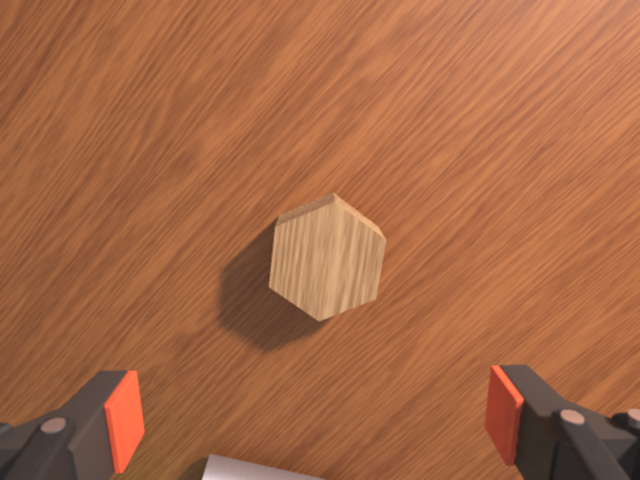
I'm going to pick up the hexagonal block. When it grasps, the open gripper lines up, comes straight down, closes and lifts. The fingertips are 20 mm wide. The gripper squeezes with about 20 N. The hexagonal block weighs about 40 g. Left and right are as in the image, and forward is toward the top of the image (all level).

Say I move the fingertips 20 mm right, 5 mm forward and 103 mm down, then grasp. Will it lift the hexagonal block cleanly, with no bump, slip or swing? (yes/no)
yes

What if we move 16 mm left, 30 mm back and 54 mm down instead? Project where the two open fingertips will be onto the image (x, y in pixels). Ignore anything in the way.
(158, 384) and (392, 380)
